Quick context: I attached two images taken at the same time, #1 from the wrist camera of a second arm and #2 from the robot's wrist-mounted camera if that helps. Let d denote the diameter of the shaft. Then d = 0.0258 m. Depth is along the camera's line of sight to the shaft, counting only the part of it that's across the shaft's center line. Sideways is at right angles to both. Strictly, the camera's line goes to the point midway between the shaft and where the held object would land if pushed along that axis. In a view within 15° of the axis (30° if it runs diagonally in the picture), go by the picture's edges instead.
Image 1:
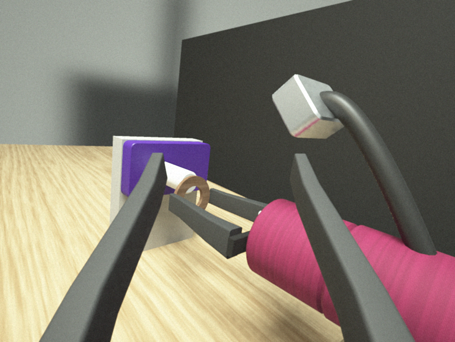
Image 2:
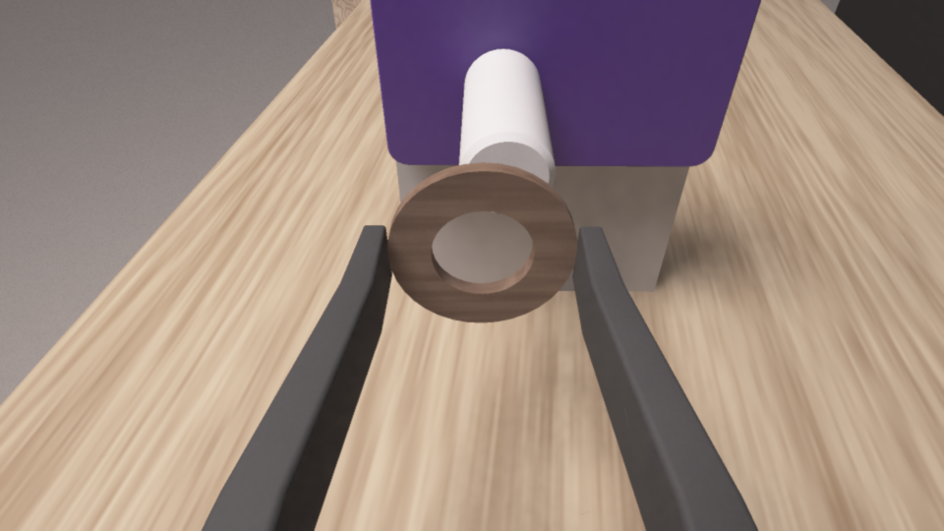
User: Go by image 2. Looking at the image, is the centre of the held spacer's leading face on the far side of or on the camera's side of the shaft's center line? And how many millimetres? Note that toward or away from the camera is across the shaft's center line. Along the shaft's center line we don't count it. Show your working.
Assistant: Image 2: leading end at (482, 244), shaft at (507, 178)
Image 1: leading end at (190, 197), shaft at (189, 183)
Let g be the gap along the axis, d the offset away from image 2's camera, and s the offset to the right in image 2
s ≈ -6.9 mm
In image 2 it looks 16.6 mm out along the axis: 0.54 g + 0.84 d + 0.04 s = 16.6
In image 1 it looks 13.4 mm across the axis (down is positive): 0.91 d - 0.42 s = 13.4
Solving: g = 13.3 mm, d = 11.5 mm
Answer: Far side, 11.5 mm

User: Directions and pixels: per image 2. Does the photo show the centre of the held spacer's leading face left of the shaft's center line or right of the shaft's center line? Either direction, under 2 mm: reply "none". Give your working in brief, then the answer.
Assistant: Leading end at (482, 244), shaft at (507, 178)
Gap along the axis ≈ 13.0 mm
Pushed straight on, it lands at (482, 214)
Its miss has a component of 25.4 px left
Scale that way ≈ 3.68 px/mm
Offset = 25.4 / 3.68 = 6.9 mm
Answer: Left

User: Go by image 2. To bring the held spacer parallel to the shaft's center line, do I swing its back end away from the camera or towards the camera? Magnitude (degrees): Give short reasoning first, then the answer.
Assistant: If it were straight, the held spacer would be seen about 40° from end-on
It's seen about 36° from end-on
Its back end leans 40 - 36 = 4° towards the camera, so its leading end points away from the camera
Answer: Away, 4 degrees

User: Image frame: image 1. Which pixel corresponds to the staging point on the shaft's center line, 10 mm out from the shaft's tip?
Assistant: (194, 185)

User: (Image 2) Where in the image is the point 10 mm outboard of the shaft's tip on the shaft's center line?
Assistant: (508, 200)

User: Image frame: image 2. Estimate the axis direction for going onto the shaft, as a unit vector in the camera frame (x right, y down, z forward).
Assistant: [0.01, -0.66, 0.75]

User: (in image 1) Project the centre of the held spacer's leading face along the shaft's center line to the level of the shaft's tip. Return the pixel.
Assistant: (183, 193)
